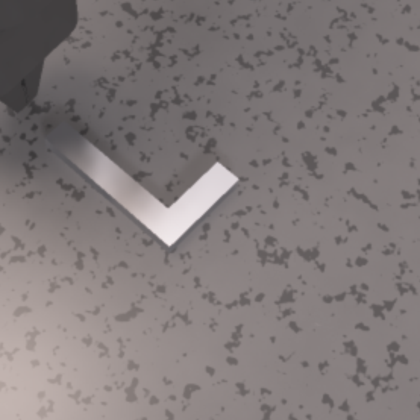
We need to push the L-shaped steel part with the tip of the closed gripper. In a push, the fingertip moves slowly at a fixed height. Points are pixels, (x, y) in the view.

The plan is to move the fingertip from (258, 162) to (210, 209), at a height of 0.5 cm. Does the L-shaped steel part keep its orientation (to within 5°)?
No
